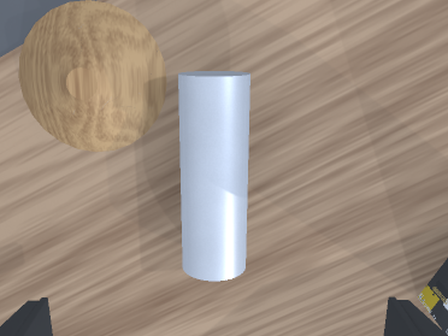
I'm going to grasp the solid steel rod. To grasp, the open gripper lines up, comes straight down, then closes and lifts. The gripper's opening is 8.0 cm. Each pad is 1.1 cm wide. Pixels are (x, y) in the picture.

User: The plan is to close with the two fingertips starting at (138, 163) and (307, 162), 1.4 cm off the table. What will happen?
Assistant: It's held firmly, and lifts cleanly.
